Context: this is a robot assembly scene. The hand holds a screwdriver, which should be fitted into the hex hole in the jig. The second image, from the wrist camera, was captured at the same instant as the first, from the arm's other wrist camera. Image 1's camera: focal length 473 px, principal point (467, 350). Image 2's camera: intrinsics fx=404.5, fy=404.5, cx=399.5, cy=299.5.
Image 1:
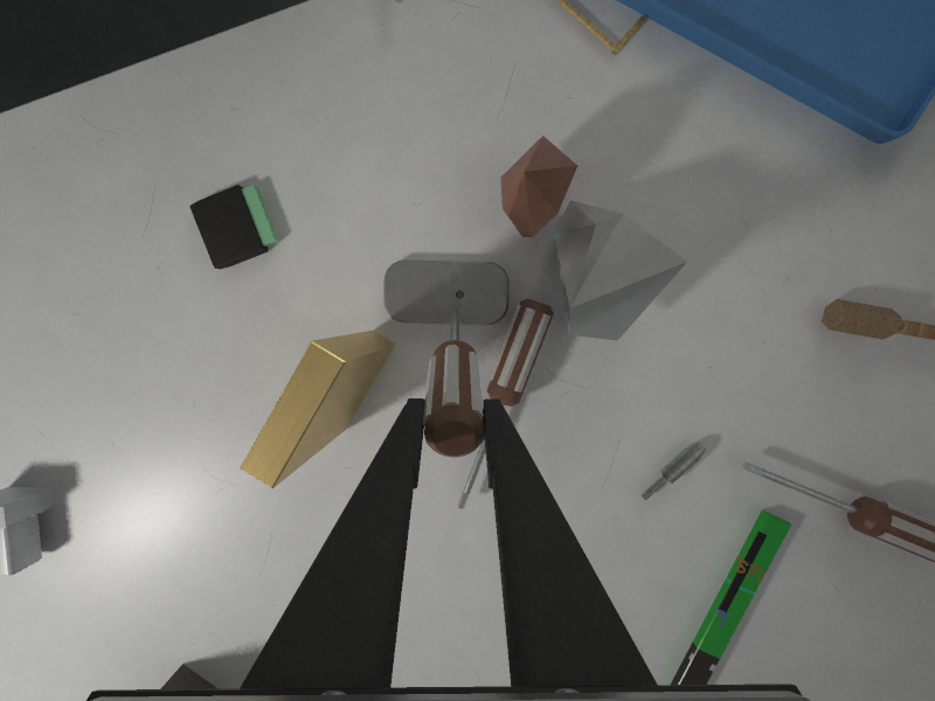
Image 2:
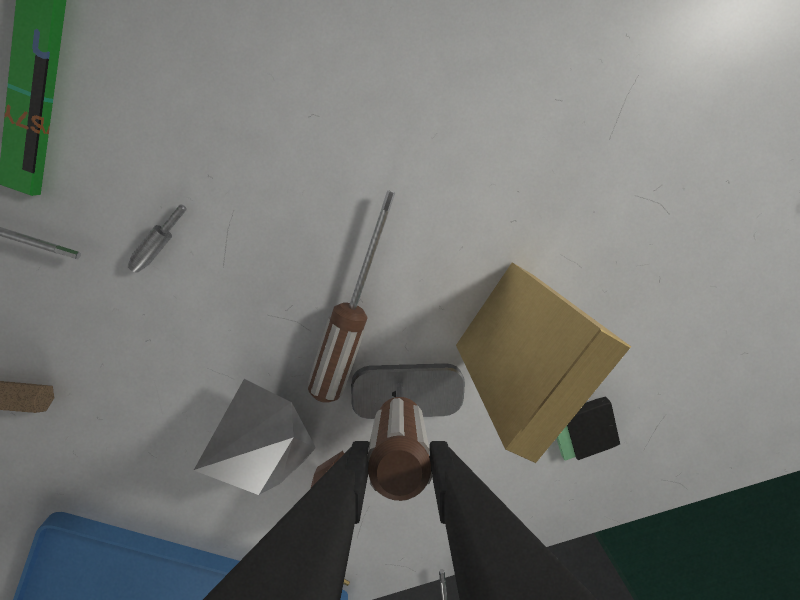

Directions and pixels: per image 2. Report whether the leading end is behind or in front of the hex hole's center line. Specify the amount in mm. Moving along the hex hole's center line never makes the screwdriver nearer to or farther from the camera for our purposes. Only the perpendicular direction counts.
in front, 6 mm
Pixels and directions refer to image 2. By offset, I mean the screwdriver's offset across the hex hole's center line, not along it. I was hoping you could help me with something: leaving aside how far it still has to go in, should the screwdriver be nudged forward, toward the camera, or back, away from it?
back
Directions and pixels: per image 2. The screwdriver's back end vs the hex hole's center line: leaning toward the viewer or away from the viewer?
toward
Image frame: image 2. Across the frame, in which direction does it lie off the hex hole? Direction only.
right
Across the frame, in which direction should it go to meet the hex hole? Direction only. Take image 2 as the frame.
left
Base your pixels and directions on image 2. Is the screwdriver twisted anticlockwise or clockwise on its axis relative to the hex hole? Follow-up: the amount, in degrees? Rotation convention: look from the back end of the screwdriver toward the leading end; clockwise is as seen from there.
Can't tell exactly from this view: probably between 13 degrees clockwise and 23 degrees anticlockwise. A closer look or another angle would help.
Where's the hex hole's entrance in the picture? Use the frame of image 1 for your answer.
(459, 294)
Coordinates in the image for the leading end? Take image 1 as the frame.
(455, 305)
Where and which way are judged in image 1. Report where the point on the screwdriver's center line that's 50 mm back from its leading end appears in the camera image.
(455, 341)
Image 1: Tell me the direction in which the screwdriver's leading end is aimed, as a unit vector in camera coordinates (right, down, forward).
[-0.02, -0.43, 0.90]
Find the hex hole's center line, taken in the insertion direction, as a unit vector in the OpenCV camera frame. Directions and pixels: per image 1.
[0.06, -0.09, 0.99]
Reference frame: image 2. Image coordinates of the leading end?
(399, 385)
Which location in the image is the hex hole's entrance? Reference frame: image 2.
(395, 394)
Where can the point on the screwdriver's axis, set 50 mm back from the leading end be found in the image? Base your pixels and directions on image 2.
(399, 406)
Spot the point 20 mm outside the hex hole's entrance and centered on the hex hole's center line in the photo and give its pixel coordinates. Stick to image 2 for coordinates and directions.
(398, 413)
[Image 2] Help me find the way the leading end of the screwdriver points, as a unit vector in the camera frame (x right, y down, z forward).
[0.00, 0.00, 1.00]
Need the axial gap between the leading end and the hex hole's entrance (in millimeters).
1 mm
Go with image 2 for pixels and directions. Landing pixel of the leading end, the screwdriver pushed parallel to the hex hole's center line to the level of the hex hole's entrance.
(399, 385)
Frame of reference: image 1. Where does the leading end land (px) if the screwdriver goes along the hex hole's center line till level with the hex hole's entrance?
(455, 305)
